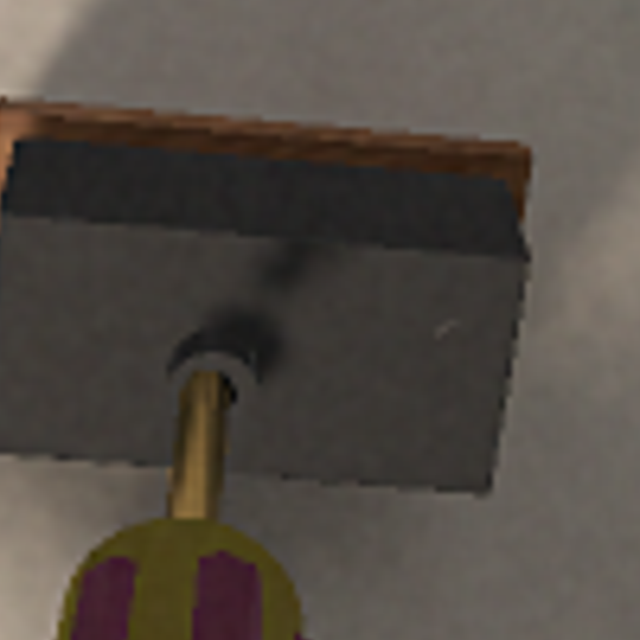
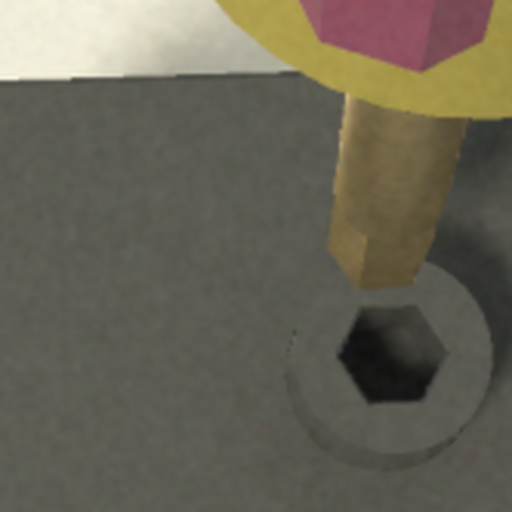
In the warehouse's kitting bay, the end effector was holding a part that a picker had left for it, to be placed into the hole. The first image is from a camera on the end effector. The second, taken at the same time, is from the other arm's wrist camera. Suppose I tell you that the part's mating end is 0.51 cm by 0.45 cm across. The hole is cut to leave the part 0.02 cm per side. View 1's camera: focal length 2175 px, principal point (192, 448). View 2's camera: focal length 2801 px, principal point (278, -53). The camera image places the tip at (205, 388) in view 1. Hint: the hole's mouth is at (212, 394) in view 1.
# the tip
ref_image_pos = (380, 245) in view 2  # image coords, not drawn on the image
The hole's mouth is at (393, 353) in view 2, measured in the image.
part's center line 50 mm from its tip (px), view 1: (182, 616)
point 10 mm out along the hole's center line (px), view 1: (211, 436)
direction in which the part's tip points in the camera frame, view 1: [0.04, -0.41, 0.91]
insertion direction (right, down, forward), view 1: [0.02, -0.46, 0.89]
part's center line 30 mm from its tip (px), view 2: (420, 40)
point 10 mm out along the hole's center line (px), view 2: (412, 315)
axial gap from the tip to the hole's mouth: 7.0 mm
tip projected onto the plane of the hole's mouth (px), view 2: (368, 275)
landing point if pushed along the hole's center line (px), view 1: (206, 360)
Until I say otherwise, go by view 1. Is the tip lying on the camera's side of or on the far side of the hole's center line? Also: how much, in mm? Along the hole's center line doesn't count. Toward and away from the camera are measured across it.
camera's side, 4.1 mm
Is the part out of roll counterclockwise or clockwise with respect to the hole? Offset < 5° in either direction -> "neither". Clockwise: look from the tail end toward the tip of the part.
neither
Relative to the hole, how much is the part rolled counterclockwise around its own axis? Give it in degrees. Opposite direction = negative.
2
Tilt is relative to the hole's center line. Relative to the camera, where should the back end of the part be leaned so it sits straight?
Away from the camera
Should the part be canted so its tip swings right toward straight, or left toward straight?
Left
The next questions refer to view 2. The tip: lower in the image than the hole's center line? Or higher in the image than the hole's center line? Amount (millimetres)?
higher, 4.0 mm
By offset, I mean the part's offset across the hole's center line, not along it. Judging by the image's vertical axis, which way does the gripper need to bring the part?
Down
